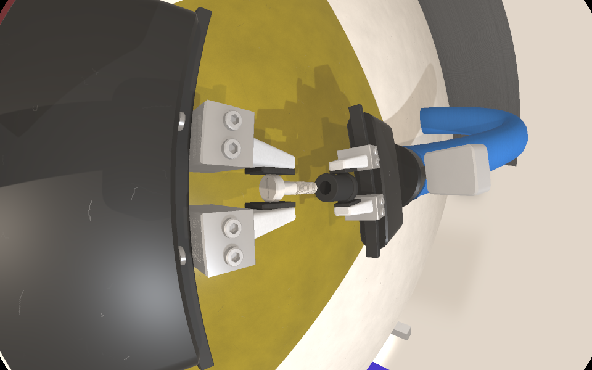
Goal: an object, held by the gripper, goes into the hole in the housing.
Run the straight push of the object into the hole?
Yes. It's lined up and straight, so guide it straight in.
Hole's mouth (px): (325, 187)
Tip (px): (312, 187)
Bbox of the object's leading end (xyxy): [308, 182, 317, 193]
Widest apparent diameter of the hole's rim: 14 px
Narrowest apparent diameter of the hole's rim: 12 px
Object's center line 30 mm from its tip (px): (267, 188)
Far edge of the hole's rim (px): (319, 187)
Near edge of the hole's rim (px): (331, 187)
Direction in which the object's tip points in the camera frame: [0.65, 0.01, 0.76]
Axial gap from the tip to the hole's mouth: 11.5 mm
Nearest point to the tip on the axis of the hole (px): (312, 187)
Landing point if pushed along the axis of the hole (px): (325, 187)
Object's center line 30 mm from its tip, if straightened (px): (267, 188)
